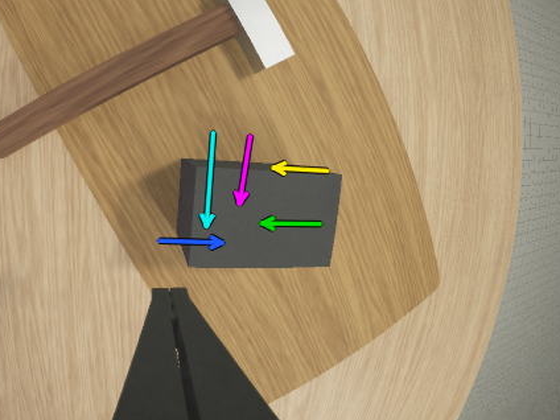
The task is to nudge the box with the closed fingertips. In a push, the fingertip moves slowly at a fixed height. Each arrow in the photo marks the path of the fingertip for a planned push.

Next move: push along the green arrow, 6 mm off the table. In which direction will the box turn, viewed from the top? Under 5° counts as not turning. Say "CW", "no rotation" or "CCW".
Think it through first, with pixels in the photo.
The push goes from [320, 224] to [262, 223].
In the photo, it goes mostly left.
The center of mass is at [250, 207]. Projected to the push's height, it's at [238, 199].
The push's line passes below the center of mass.
Pushing left, below the center of mass, turns it clockwise.
Answer: CW
